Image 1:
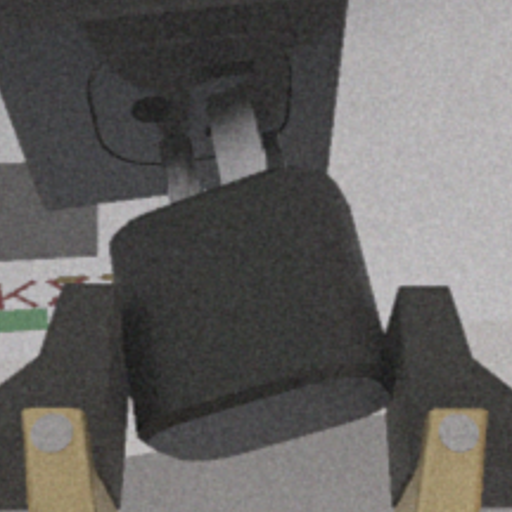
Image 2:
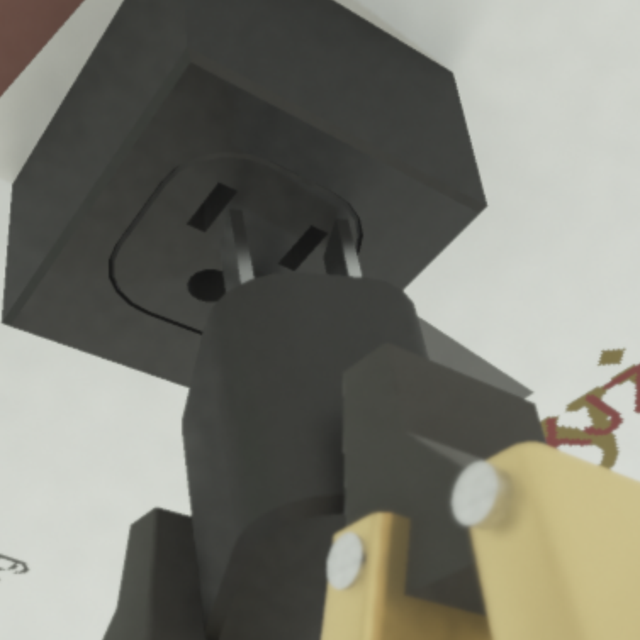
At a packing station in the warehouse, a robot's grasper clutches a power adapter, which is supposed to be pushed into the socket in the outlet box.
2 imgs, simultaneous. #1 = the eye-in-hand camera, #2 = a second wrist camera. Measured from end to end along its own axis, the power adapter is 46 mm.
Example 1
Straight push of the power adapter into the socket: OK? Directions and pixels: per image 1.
Not yet. Swing the power adapter's back end 3.4 degrees to the near side, pivoting on its tip. Roll it 20.9 degrees clockwise, as seen from its back end. Move the power adapter 1.9 mm left and 4.2 mm to the near side. Then guide it straight in.
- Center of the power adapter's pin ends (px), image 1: x=210, y=126
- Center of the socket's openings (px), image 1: x=192, y=105
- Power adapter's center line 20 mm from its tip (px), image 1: x=235, y=245
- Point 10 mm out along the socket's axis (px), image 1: x=202, y=161
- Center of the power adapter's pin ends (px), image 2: x=274, y=263
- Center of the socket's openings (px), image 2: x=235, y=256
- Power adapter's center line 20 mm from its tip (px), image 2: x=298, y=391
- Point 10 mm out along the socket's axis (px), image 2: x=240, y=317
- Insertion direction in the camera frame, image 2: [-0.12, -0.82, 0.56]
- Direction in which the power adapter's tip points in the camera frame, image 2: [-0.18, -0.83, 0.54]
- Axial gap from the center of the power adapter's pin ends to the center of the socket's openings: 1.1 mm
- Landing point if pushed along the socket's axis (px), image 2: x=273, y=256
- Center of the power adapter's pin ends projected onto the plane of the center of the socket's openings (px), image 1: x=209, y=121

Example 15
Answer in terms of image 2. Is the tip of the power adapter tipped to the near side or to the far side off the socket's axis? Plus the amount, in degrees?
1.0 degrees to the near side

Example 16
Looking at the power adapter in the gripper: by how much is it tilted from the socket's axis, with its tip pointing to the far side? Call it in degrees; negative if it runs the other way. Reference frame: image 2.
-1.0
